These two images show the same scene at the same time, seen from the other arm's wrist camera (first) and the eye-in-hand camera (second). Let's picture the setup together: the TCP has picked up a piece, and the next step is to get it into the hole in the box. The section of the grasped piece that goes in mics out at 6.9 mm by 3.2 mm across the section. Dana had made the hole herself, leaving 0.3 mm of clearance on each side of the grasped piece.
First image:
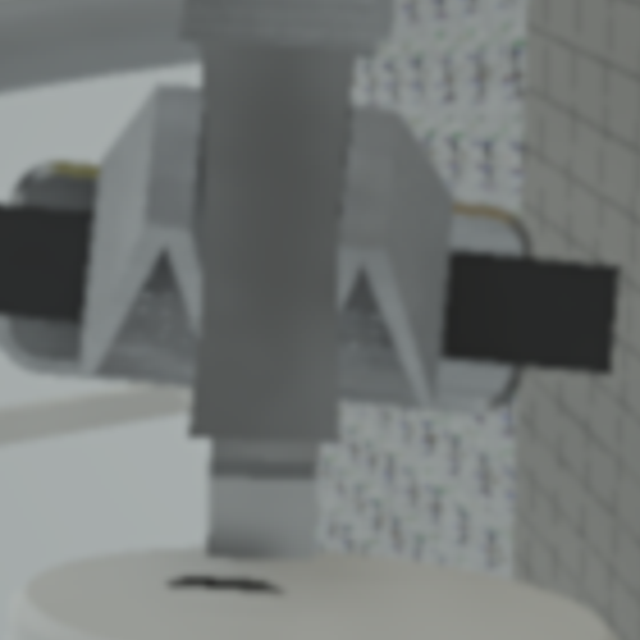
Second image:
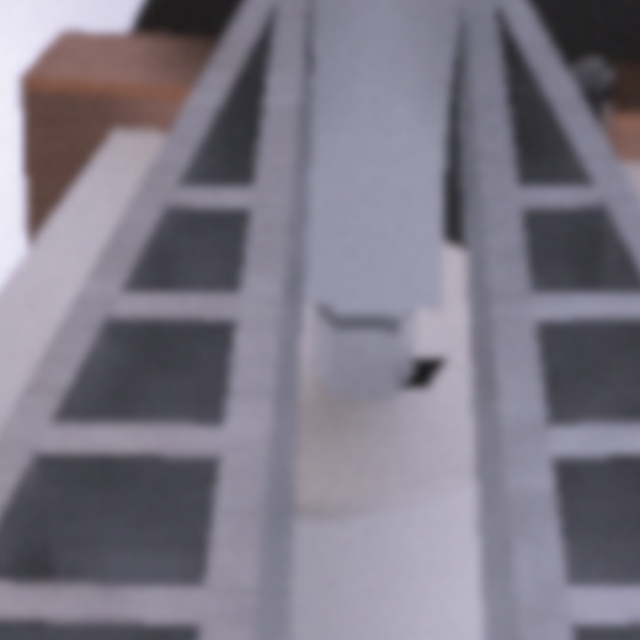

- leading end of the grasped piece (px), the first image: [260, 553]
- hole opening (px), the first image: [224, 583]
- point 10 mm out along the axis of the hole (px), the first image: [237, 422]
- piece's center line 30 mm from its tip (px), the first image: [277, 84]
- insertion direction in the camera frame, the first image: [-0.08, 1.00, 0.00]
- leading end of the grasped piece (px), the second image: [360, 386]
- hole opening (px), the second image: [391, 373]
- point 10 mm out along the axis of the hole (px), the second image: [395, 250]
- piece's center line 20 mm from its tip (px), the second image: [378, 112]
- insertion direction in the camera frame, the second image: [-0.02, 0.91, 0.42]
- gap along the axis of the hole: 1.4 mm
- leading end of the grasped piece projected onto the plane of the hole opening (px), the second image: [360, 403]
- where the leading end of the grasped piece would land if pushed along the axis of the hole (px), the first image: [259, 574]
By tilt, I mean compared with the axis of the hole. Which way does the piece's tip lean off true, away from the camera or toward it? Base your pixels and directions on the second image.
Toward
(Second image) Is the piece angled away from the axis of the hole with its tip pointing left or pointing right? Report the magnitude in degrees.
left, 2°
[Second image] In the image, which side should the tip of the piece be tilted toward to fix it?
Right
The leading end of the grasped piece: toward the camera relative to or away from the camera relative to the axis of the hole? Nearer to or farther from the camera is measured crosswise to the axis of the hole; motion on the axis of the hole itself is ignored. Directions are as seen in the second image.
toward
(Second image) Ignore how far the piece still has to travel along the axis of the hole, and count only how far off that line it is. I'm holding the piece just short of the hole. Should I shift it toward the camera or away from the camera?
I should shift it away from the camera.
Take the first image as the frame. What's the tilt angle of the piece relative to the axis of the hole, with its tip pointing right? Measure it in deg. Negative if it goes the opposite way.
+2
